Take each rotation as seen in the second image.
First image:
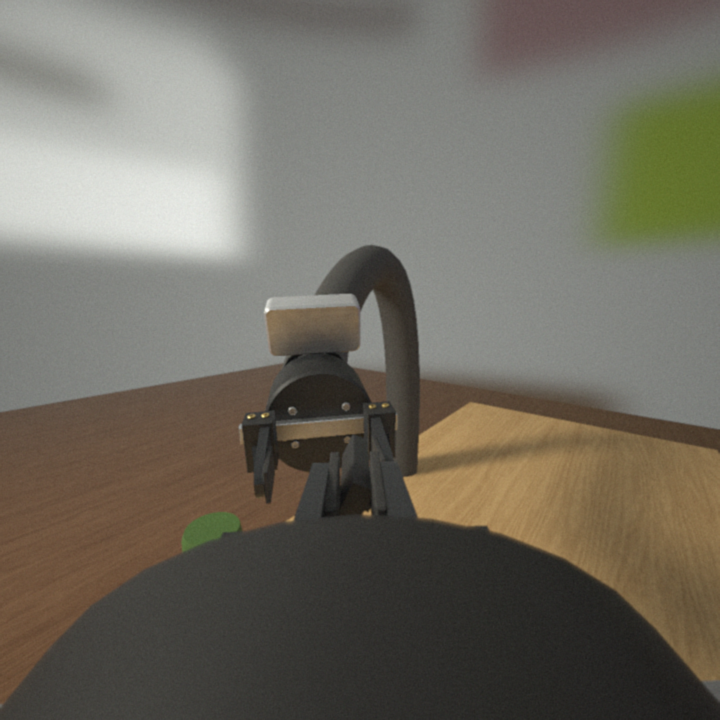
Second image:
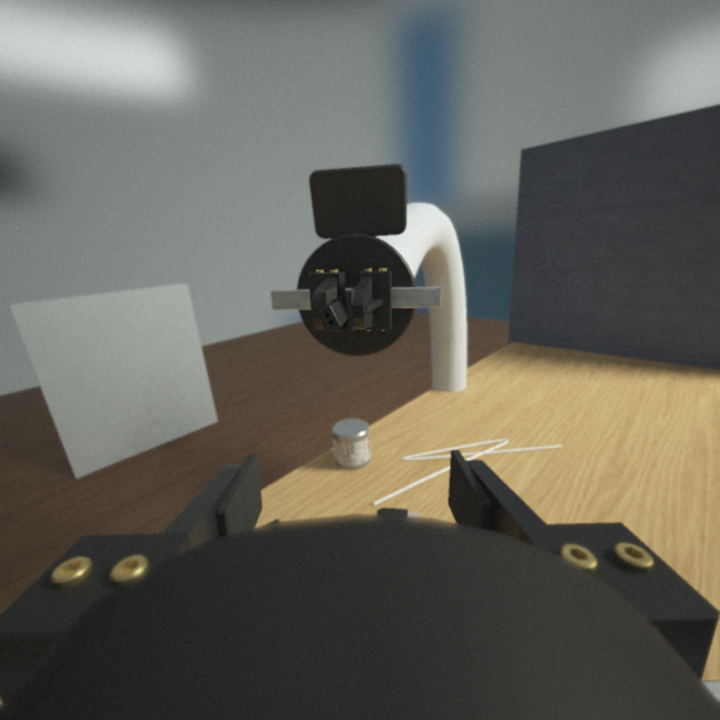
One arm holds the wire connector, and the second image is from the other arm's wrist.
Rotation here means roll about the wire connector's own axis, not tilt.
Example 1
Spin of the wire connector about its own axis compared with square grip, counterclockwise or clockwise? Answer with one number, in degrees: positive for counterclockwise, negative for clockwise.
26
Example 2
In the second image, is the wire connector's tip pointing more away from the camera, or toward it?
Toward
